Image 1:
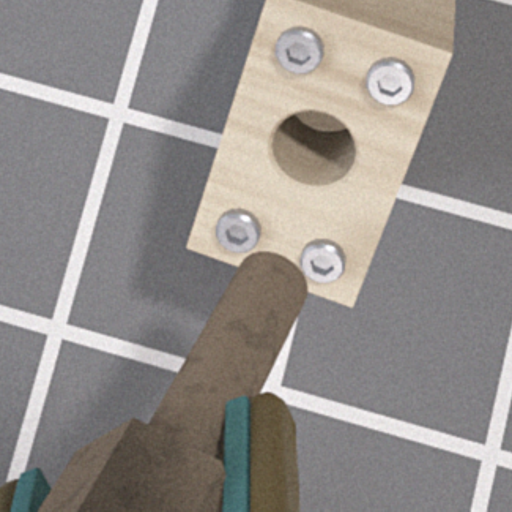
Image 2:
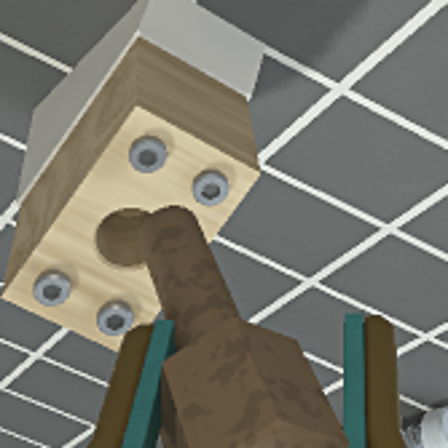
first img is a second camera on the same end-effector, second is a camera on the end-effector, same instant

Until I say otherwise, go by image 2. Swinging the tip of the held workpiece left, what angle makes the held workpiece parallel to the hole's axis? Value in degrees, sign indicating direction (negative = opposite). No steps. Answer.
-11
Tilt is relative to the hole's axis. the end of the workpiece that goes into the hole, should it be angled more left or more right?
right
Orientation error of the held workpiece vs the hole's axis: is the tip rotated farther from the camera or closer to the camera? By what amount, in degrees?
1 degree farther
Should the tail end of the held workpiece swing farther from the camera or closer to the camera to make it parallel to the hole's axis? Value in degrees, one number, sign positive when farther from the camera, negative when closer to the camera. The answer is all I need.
1
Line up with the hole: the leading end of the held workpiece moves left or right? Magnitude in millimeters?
6 mm left
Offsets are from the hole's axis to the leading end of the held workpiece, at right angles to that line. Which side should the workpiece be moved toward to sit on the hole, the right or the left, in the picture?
left
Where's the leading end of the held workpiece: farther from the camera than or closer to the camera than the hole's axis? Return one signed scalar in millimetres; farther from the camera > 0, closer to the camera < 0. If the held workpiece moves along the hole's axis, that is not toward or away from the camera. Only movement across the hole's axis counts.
-9
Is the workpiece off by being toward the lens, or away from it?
Toward the lens, 9 mm.
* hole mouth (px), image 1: (313, 150)
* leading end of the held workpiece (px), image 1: (272, 282)
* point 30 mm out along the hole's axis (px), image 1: (274, 302)
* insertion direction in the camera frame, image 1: [0.19, -0.34, 0.92]
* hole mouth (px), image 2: (129, 239)
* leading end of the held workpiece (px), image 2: (169, 232)
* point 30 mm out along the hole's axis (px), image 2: (125, 377)
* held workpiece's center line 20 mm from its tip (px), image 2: (203, 320)
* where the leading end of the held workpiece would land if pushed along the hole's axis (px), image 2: (167, 185)
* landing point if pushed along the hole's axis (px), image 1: (288, 221)
